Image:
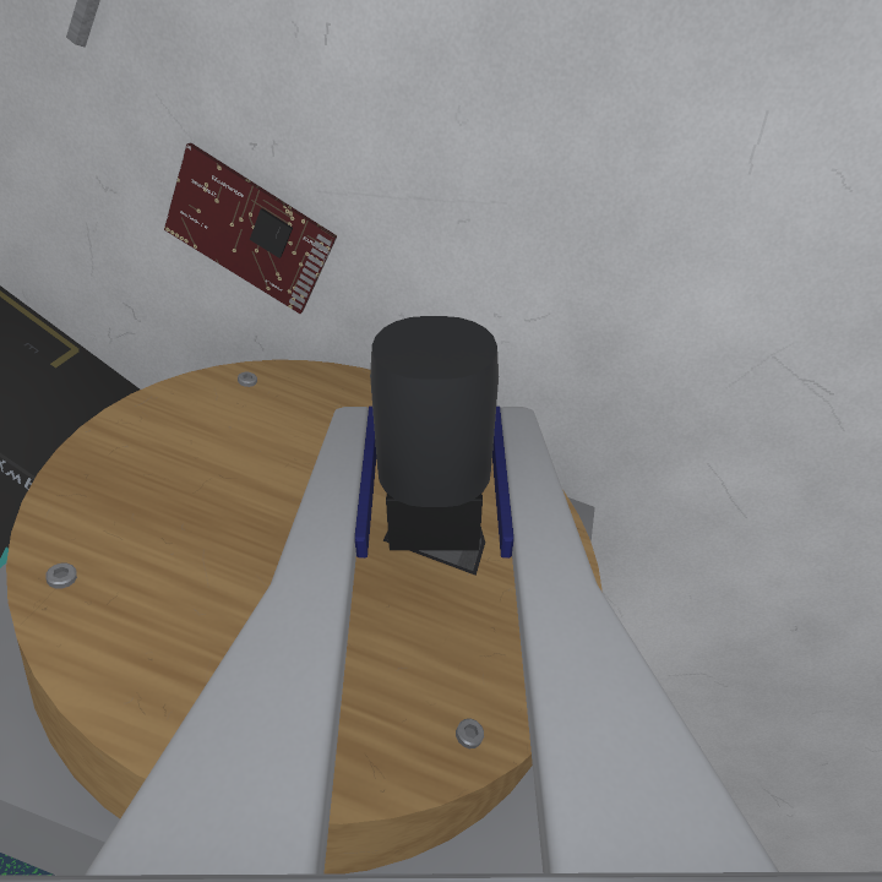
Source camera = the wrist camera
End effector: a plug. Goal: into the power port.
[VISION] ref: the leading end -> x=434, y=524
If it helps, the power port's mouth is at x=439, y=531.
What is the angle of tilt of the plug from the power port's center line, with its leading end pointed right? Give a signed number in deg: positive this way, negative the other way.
12

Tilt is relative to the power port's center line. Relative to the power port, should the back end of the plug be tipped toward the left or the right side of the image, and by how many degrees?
Toward the right side, 12 degrees

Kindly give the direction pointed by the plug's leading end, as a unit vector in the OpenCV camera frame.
[-0.01, 0.73, 0.68]

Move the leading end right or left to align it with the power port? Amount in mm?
1.4 mm right

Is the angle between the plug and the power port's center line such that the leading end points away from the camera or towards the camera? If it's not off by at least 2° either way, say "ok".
Away

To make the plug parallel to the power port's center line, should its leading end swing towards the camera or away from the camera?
Towards

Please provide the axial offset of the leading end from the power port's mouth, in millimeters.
2.5

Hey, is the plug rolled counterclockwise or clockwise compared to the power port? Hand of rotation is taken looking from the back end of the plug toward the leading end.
Counterclockwise

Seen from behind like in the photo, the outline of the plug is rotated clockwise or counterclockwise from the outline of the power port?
counterclockwise

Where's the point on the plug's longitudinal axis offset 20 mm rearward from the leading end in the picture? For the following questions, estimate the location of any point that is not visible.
x=434, y=453

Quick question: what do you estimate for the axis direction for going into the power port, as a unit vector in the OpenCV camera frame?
[-0.24, 0.75, 0.62]

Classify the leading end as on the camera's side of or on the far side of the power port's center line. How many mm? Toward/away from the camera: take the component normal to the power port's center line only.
1.1 mm to the camera's side

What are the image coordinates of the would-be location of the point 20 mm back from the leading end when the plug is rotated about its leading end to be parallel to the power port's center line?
x=459, y=451

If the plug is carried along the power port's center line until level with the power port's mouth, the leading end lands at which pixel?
x=431, y=532
